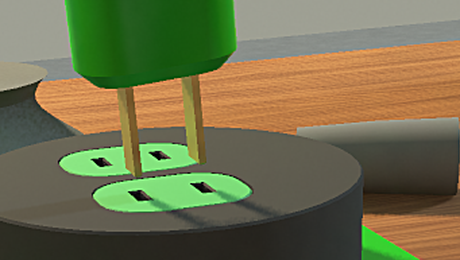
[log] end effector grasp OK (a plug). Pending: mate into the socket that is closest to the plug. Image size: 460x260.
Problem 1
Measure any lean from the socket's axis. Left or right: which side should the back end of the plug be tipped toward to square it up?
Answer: Right

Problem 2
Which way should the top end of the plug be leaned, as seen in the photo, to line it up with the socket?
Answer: Right

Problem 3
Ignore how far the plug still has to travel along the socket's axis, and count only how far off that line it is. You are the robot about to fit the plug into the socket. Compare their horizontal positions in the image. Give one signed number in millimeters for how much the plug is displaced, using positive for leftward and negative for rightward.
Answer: +1.0 mm

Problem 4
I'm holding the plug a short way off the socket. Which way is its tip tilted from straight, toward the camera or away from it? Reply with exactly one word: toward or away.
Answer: away

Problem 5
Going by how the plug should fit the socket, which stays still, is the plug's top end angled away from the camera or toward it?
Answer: The top end is angled 3 degrees toward the camera.
